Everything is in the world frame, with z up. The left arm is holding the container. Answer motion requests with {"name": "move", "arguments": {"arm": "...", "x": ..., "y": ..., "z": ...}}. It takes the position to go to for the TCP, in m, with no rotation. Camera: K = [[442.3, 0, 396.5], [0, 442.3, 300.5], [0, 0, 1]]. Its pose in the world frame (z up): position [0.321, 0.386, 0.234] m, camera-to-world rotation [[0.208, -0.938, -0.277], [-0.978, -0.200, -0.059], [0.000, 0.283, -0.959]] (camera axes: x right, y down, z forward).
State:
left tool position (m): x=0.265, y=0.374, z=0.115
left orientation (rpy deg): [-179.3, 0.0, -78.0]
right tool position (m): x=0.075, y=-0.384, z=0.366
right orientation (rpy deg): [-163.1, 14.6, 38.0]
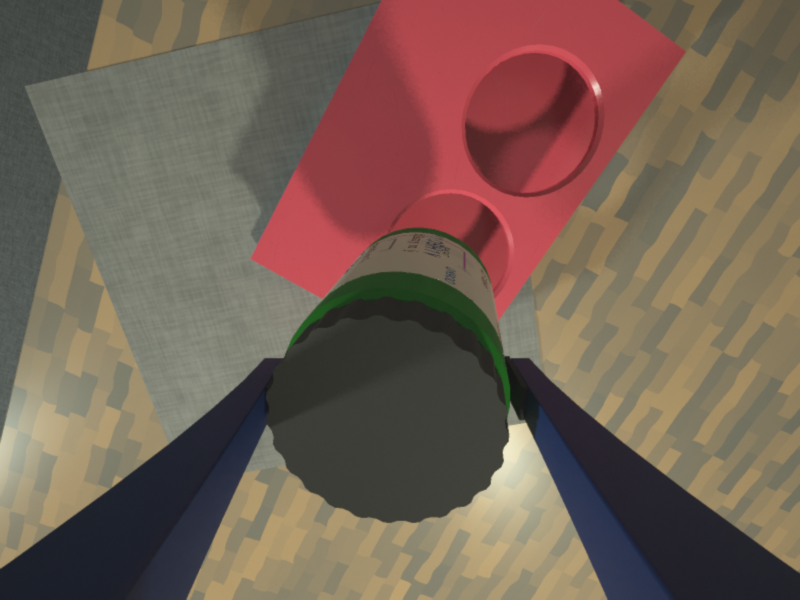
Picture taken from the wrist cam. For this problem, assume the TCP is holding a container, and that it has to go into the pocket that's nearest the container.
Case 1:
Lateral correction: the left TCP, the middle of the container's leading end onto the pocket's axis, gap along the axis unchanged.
{"name": "move", "arguments": {"arm": "left", "x": 0.277, "y": 0.358, "z": 0.115}}

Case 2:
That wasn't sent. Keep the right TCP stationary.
{"name": "move", "arguments": {"arm": "right", "x": 0.075, "y": -0.384, "z": 0.366}}
